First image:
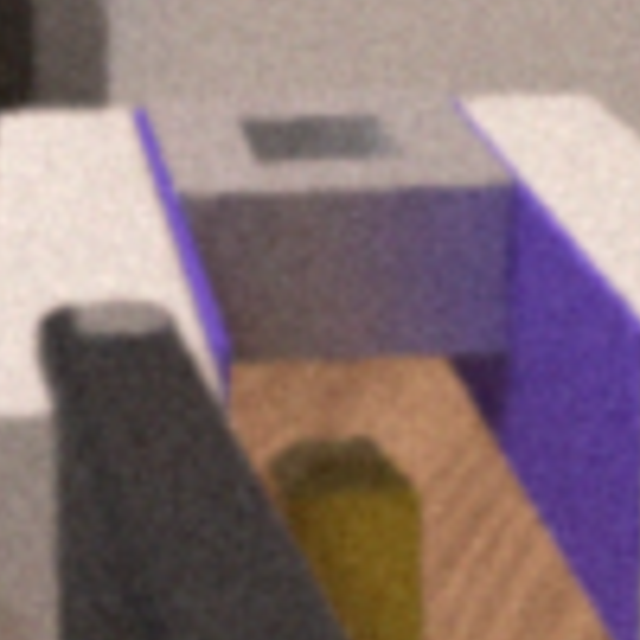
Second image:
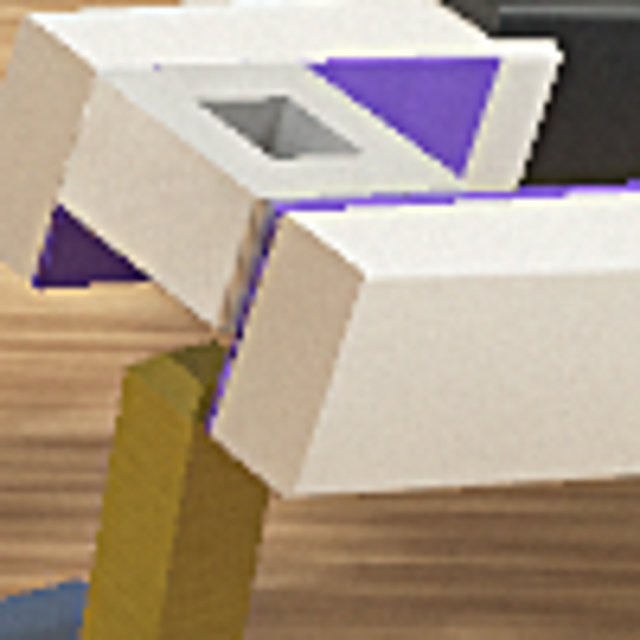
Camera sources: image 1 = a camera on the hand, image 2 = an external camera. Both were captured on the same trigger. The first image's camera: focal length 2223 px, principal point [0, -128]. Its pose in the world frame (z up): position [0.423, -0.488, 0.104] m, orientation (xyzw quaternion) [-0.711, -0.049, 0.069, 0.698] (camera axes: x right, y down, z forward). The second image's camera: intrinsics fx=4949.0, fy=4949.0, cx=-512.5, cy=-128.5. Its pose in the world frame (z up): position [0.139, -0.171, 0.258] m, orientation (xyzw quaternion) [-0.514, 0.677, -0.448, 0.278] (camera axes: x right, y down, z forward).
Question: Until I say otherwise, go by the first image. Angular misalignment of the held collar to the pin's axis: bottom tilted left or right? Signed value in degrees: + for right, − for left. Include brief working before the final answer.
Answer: Bottom at [317, 299]
10 mm back along its center line: [318, 153]
If it were straight, that would be at [313, 147]
The difference has a component of 4.5 px right
At about 15.46 px/mm, that's 4.5 / 15.46 = 0.3 mm
Its top leans asin(0.3 / 10) = 2° that way, so its bottom points left
So: -2
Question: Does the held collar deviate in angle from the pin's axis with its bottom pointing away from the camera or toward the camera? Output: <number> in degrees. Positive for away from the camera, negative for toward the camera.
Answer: 9
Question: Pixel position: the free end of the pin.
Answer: [339, 447]
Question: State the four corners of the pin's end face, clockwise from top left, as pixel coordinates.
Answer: [297, 438], [370, 436], [384, 456], [308, 459]
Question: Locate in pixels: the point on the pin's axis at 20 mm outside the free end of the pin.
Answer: [331, 144]
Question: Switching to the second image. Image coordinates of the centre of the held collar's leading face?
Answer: [238, 259]
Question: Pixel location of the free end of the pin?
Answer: [209, 362]
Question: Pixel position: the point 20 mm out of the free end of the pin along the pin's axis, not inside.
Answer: [250, 133]
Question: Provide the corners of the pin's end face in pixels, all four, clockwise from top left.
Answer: [164, 352], [216, 339], [255, 372], [202, 385]
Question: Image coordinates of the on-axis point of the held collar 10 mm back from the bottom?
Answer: [276, 140]
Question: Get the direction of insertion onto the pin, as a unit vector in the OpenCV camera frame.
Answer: [-0.08, 0.89, 0.44]
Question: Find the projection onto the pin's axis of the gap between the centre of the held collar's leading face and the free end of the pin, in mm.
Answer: 9.8
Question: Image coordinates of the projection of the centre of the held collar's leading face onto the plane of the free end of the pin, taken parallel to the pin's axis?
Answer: [218, 370]
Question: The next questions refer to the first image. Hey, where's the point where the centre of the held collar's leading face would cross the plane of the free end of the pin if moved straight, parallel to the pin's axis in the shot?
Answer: [321, 447]
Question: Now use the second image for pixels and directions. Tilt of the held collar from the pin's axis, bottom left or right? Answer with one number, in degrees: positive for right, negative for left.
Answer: -7
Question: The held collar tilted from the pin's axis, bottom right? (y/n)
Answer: no
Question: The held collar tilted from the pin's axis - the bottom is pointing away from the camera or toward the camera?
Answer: toward
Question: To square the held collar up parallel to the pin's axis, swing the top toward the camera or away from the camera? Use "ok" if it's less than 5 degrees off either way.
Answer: toward
